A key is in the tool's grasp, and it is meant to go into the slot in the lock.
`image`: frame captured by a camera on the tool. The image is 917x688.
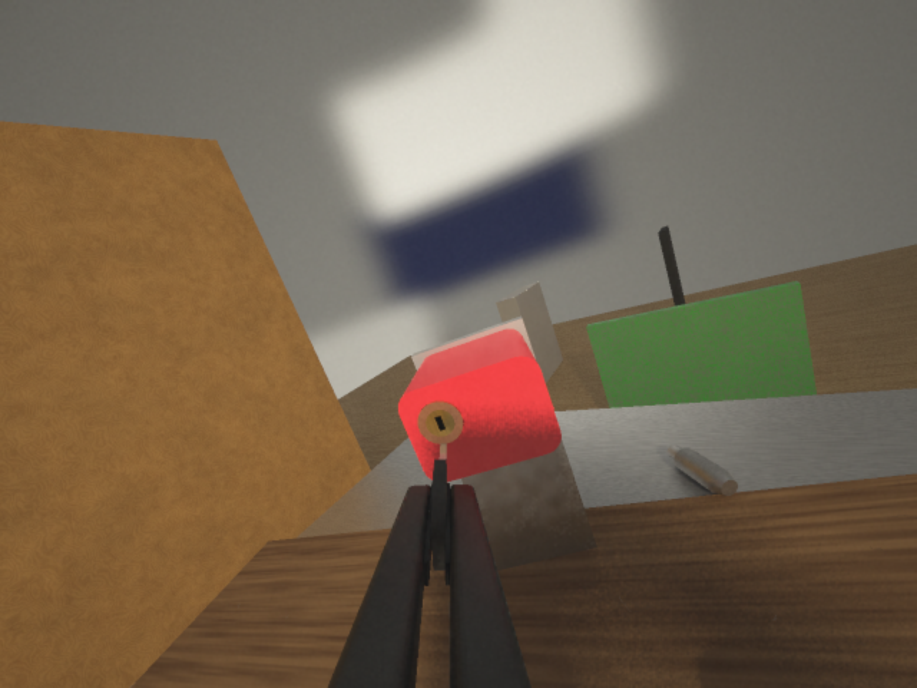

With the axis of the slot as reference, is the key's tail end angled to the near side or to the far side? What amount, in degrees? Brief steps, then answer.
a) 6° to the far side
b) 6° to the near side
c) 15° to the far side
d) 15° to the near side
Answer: Tip at (443, 445)
50 mm back along its center line: (439, 524)
If it were straight, that would be at (424, 537)
The difference has a component of 15.4 px to the near side
At about 3.12 px/mm, that's 15.4 / 3.12 = 4.9 mm
Its tail end leans asin(4.9 / 50) = 6° that way, so its tip points to the far side
Final answer: b

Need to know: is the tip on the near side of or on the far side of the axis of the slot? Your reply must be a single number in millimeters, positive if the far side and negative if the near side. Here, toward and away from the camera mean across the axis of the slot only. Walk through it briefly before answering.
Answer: Tip at (443, 445), slot at (440, 423)
Gap along the axis ≈ 8.3 mm
Pushed straight in, it lands at (445, 435)
Its miss has a component of 10.9 px to the far side
Scale that way ≈ 2.14 px/mm
Offset = 10.9 / 2.14 = 5.1 mm
Final answer: 5.1

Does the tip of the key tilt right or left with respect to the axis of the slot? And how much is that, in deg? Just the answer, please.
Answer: left, 4°

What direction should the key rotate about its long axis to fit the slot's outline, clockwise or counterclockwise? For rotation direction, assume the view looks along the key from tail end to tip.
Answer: counterclockwise
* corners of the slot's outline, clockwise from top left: (434, 417), (440, 415), (446, 429), (439, 431)
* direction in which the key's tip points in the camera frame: [-0.01, -0.17, 0.99]
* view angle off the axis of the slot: 26°
